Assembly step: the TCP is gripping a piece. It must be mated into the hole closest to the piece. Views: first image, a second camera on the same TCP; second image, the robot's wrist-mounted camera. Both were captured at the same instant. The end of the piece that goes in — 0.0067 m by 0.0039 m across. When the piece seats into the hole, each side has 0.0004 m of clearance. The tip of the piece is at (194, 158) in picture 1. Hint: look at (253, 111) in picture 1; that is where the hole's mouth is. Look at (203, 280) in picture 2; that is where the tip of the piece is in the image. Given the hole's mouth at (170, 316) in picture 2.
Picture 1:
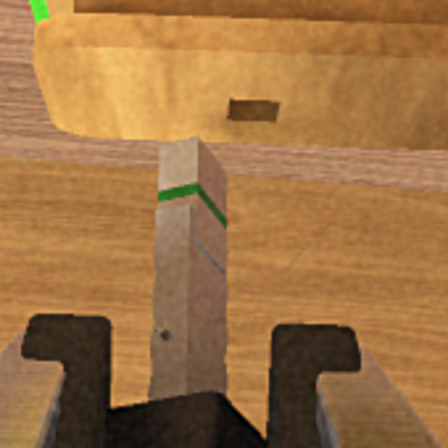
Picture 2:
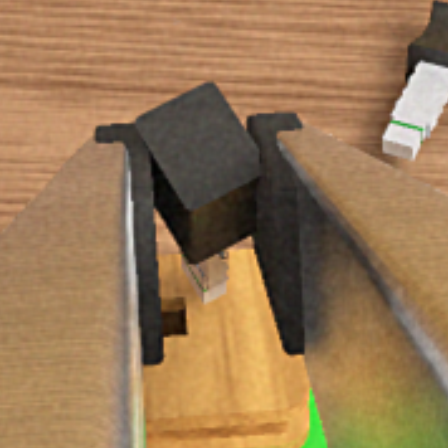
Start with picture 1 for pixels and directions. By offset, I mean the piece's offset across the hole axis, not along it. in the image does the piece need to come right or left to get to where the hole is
right
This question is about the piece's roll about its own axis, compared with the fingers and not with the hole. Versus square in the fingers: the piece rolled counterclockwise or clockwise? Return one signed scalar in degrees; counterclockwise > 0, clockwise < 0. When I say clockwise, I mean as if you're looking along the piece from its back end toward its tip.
+25
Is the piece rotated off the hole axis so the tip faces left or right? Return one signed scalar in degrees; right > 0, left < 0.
-1
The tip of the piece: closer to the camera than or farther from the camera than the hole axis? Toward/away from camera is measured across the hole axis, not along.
farther
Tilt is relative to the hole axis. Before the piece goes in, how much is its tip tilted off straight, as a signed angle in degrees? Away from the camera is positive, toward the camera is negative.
+21°
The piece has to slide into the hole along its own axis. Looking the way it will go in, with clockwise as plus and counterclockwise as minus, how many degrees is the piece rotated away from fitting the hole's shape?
-25°
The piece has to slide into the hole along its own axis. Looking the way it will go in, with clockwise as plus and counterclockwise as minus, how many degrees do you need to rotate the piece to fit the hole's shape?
+25°
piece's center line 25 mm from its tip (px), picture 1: (188, 406)
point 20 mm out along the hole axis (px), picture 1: (247, 330)
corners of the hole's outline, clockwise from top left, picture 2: (154, 299), (184, 296), (188, 335), (156, 337)
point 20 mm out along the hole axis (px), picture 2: (165, 220)
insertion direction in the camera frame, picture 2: [0.05, 0.79, 0.61]
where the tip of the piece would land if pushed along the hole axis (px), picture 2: (204, 298)
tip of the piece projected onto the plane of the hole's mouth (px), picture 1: (195, 117)
